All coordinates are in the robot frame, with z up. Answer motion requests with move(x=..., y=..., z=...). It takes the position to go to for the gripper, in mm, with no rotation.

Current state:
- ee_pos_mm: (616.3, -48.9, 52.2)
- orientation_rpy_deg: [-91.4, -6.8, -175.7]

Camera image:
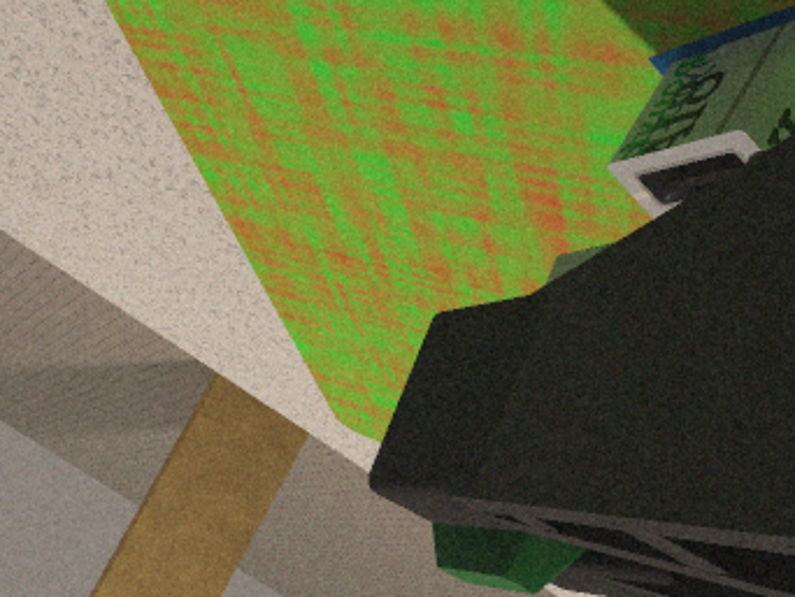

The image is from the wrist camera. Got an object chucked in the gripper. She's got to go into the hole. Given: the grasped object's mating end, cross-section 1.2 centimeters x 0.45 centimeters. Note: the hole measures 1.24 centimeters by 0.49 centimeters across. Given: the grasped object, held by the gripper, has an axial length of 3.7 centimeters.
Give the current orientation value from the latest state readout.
[-91.4, -6.8, -175.7]
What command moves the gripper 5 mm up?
move(x=616.3, y=-48.9, z=57.2)
